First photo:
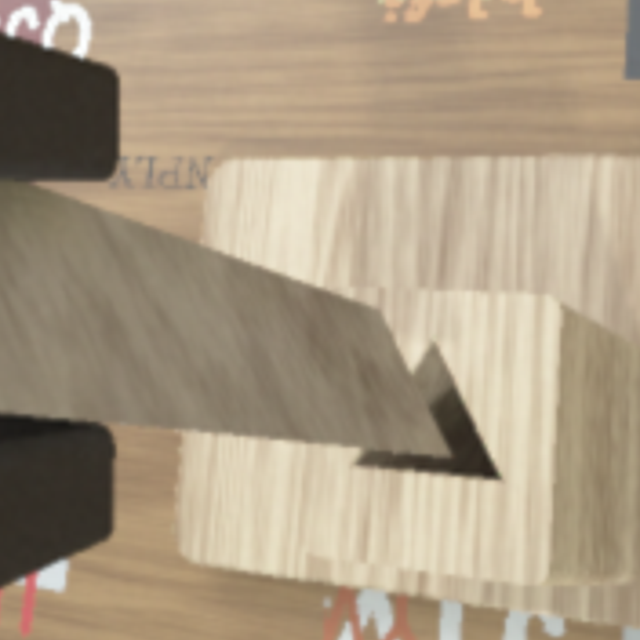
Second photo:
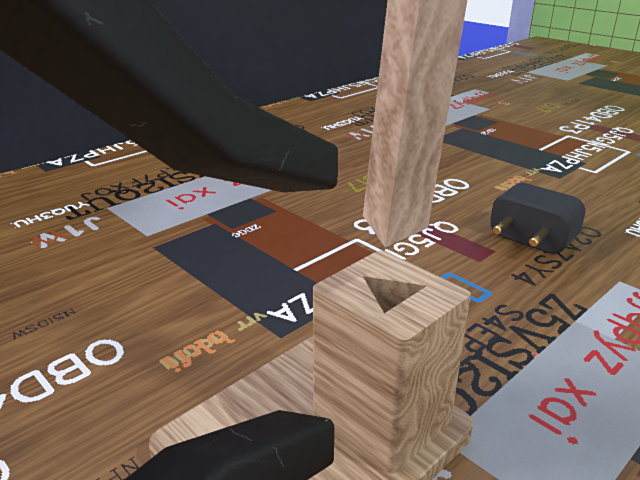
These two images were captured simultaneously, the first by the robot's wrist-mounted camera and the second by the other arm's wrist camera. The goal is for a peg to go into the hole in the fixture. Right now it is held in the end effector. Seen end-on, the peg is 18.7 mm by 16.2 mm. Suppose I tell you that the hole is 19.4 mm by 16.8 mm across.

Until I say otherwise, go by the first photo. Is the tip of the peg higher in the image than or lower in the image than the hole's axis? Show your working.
Tip at (376, 402), hole at (428, 427)
Gap along the axis ≈ 18.5 mm
Pushed straight in, it lands at (428, 416)
Its miss has a component of 11.3 px up in the image
Scale that way ≈ 7.98 px/mm
Offset = 11.3 / 7.98 = 1.4 mm
Final answer: higher
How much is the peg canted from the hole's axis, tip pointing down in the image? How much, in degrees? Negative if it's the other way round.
-1
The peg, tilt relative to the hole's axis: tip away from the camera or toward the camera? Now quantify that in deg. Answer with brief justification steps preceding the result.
Tip at (376, 402)
50 mm back along its center line: (206, 370)
If it were straight, that would be at (177, 351)
The difference has a component of 32.3 px toward the camera
At about 9.95 px/mm, that's 32.3 / 9.95 = 3.2 mm
Its tail end leans asin(3.2 / 50) = 4° that way, so its tip points away from the camera
Final answer: away, 4 degrees
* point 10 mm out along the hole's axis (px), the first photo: (400, 421)
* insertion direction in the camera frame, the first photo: [0.52, 0.24, 0.82]
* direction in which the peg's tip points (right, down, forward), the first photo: [0.47, 0.21, 0.86]
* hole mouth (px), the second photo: (391, 290)
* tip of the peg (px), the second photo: (391, 232)
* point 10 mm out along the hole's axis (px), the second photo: (393, 260)
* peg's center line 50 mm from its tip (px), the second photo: (418, 45)
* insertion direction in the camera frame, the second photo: [-0.01, 0.87, 0.49]
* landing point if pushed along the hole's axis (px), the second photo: (387, 288)
